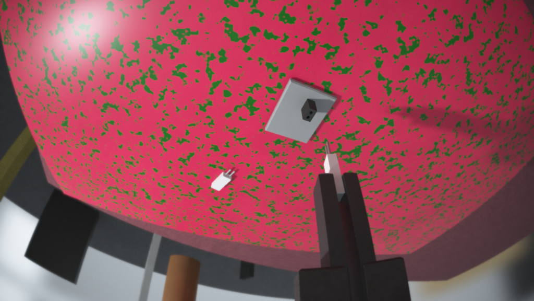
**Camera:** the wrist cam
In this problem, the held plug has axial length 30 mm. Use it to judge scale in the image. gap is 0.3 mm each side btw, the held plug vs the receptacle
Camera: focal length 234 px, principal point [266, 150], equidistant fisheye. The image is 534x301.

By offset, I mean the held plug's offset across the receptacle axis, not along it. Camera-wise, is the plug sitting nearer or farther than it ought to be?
farther
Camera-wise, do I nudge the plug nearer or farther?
nearer
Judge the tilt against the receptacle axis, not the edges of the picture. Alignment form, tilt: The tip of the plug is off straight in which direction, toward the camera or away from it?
The tip is off straight by 5° toward the camera.
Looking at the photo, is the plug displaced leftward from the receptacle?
No
